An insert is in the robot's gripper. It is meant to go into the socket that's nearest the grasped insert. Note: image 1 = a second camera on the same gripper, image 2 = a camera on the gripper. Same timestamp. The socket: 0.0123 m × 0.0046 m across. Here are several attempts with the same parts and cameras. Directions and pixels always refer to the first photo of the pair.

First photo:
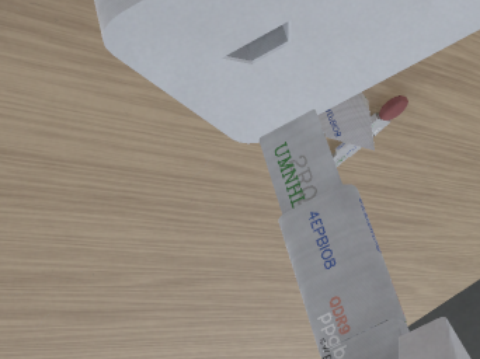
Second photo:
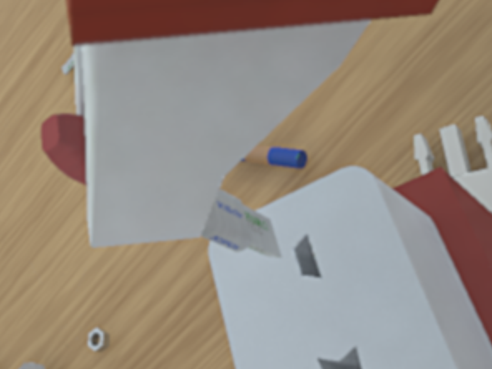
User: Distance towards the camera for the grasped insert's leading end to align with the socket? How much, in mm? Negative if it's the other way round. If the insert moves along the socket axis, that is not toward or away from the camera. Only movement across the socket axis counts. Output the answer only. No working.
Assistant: 0.0
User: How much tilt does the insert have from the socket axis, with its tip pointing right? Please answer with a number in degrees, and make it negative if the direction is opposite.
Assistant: 0.0
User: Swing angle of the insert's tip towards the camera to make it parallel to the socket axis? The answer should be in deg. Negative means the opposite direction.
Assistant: 0.0
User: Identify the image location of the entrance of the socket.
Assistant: [263, 46]
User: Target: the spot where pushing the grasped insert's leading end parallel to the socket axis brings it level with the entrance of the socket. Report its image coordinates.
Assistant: [263, 46]

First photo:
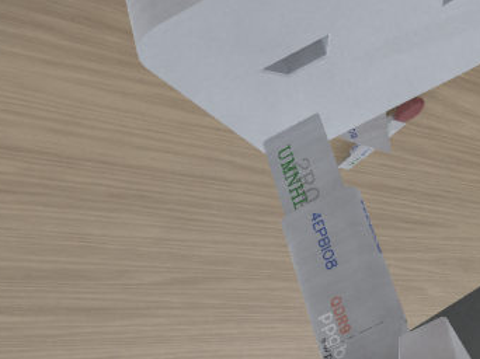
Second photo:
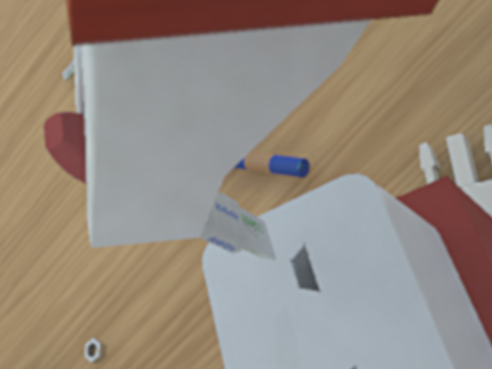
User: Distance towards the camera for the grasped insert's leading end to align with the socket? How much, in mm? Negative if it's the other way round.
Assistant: +4.5
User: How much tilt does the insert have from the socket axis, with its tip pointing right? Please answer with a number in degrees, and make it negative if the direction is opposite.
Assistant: -0.6
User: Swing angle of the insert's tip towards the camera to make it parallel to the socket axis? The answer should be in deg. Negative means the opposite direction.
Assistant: +2.1
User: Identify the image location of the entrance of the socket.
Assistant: [301, 59]
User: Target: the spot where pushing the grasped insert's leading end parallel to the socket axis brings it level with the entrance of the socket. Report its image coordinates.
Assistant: [279, 83]

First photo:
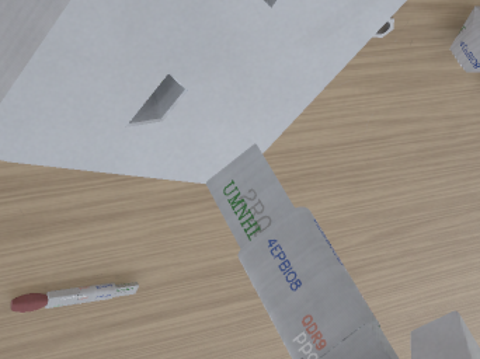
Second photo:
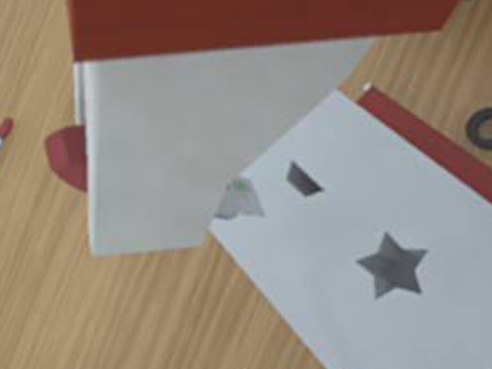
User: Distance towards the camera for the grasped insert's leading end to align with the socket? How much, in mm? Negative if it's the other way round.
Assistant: +6.6
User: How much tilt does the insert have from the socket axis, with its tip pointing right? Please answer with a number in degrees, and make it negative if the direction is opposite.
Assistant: -6.8
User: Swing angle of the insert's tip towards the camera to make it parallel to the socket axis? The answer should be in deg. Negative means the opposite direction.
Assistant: +3.5
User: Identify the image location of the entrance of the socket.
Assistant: [161, 103]
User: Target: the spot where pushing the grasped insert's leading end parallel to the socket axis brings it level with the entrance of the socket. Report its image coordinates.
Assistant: [214, 111]

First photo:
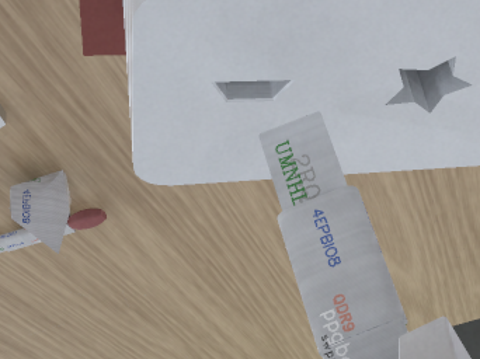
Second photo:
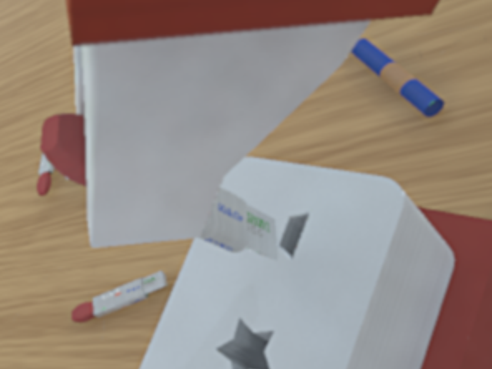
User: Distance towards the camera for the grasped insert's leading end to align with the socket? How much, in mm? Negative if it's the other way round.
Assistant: +1.1
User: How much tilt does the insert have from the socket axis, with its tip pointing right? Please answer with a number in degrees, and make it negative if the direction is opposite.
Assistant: -6.7
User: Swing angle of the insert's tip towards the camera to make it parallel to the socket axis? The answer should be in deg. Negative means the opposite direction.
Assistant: -3.0
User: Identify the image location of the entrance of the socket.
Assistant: [252, 91]
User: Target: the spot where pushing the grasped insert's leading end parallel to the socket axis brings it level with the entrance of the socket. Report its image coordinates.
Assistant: [284, 90]

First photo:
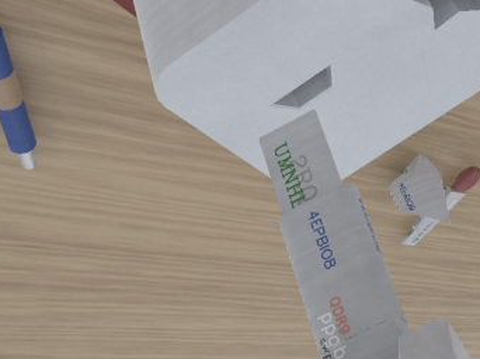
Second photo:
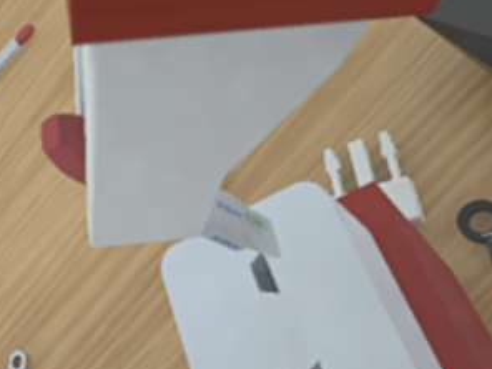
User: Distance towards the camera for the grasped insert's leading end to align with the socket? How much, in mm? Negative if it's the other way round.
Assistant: -7.1
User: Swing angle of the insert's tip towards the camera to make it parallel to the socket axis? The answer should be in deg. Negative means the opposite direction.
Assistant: -8.2
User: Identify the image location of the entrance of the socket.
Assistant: [309, 92]
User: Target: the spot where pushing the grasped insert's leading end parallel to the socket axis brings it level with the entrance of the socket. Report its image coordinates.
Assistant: [272, 75]

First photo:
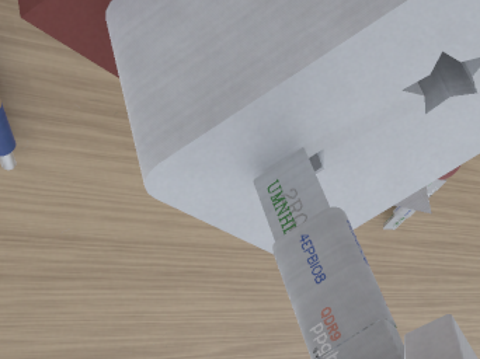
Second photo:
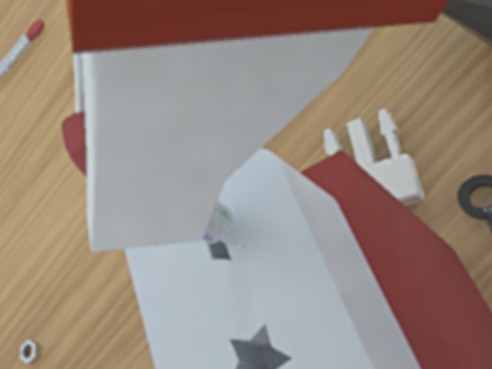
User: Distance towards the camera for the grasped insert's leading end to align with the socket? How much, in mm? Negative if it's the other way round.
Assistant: -4.8
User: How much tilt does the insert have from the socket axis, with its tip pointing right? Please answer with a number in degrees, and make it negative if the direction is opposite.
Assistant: -2.1
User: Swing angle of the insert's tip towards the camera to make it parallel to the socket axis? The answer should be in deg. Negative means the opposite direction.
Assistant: +8.2
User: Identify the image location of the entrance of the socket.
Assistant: [299, 174]
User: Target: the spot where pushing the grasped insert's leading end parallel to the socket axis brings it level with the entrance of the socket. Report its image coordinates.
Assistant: [281, 164]
